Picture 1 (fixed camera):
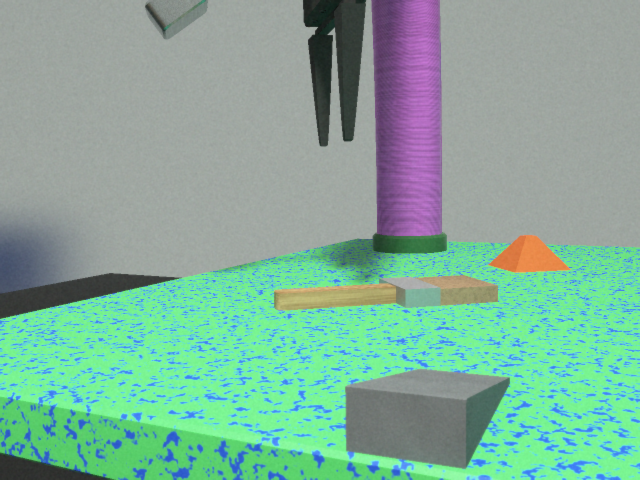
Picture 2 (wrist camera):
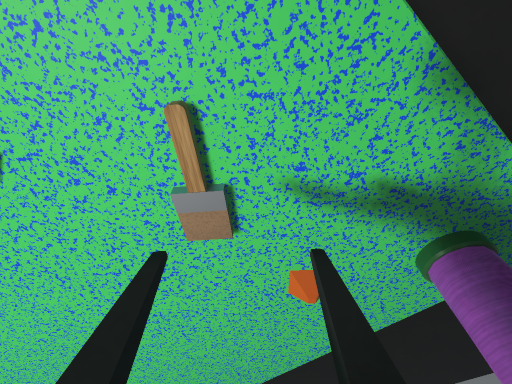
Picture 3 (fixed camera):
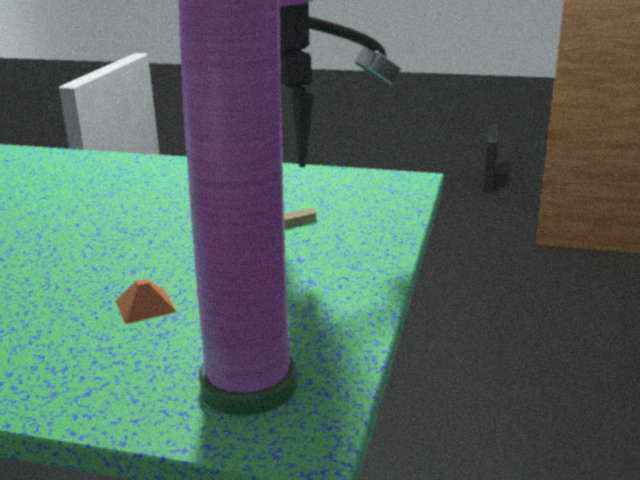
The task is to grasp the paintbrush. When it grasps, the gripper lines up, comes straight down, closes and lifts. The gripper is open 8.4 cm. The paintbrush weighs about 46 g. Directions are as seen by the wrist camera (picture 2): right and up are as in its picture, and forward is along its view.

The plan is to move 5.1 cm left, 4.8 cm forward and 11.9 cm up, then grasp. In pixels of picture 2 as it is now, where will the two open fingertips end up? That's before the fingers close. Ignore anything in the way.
(125, 87) and (231, 86)

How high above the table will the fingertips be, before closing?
0.8 cm

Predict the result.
The fingers miss it, and close on air.

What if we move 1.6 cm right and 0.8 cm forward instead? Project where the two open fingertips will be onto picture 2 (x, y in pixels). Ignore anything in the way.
(198, 250) and (333, 248)

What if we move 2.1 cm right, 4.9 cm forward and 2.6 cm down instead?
(217, 270) and (322, 268)

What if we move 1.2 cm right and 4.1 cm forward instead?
(203, 239) and (313, 237)

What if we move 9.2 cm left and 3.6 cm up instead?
(10, 192) and (154, 190)
